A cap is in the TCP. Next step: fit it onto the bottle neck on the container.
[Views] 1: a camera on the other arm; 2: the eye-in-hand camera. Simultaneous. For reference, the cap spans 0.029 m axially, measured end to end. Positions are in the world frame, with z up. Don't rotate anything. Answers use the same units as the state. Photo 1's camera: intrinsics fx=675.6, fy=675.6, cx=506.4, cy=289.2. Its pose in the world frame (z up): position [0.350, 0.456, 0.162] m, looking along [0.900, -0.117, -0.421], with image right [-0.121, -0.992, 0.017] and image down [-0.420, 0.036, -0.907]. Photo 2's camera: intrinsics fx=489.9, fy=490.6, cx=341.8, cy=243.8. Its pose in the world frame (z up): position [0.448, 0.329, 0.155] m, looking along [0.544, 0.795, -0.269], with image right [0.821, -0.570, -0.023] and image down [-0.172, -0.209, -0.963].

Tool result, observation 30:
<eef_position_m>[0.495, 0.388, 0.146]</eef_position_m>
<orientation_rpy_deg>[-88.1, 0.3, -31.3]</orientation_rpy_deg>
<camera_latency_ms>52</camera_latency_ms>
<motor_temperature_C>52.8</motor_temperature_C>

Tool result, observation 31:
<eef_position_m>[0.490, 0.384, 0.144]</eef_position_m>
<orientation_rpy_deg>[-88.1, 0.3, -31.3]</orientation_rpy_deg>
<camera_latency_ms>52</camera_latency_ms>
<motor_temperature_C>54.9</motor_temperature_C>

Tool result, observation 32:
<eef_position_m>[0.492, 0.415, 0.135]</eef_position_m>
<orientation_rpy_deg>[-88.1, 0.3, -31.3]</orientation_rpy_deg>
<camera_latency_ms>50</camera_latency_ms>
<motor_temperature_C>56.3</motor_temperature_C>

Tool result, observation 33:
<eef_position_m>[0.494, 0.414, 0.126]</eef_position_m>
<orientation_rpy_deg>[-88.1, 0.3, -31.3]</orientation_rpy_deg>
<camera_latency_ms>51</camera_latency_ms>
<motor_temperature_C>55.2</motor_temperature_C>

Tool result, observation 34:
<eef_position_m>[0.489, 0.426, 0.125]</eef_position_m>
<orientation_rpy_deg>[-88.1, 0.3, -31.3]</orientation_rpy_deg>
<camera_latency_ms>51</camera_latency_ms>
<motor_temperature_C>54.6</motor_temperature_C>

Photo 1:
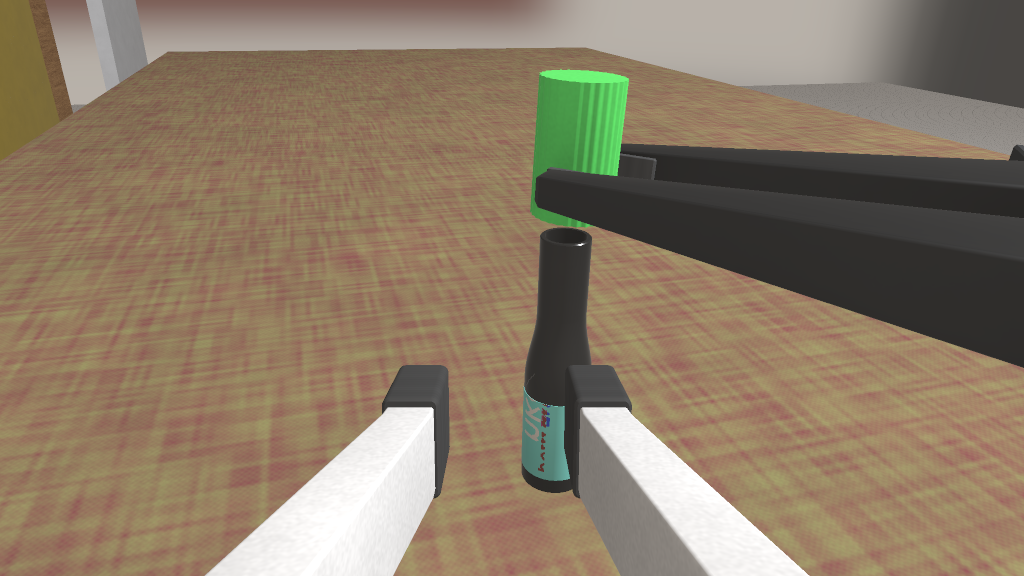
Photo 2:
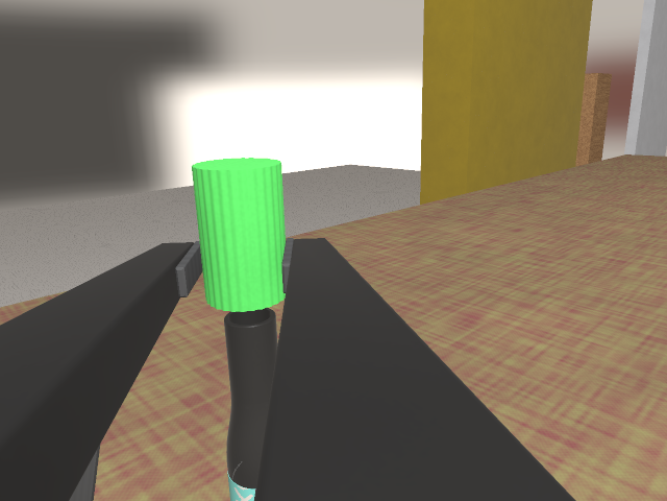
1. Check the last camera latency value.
51 ms
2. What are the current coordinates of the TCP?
[0.489, 0.426, 0.125]
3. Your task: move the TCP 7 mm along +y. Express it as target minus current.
[0.000, 0.007, 0.000]
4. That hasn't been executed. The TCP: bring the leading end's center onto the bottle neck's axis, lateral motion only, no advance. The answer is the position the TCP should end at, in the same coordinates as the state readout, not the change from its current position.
[0.489, 0.427, 0.125]
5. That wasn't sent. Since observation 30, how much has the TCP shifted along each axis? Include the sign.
[-0.006, 0.038, -0.021]
